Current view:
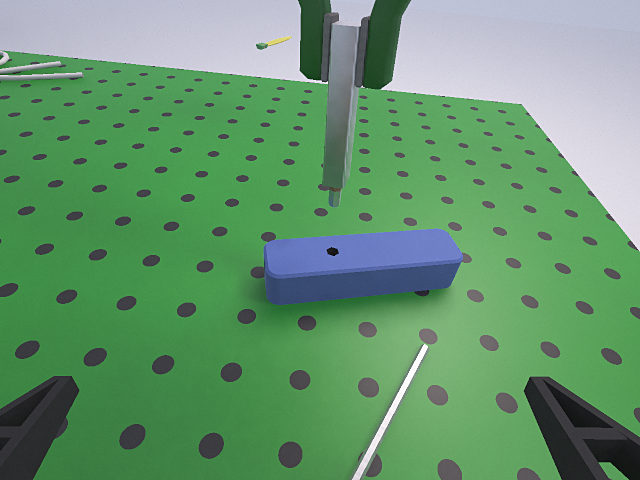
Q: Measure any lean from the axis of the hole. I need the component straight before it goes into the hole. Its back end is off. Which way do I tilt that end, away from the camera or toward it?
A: Toward the camera.
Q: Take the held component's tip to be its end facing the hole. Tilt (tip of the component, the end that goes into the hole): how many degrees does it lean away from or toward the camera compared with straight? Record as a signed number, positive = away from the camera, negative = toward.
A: -6°
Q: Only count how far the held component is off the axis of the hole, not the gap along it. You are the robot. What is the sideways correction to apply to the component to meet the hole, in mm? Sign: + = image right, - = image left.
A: +1.7 mm
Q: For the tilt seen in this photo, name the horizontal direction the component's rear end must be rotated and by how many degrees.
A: Right, 2°
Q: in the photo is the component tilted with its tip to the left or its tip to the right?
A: right
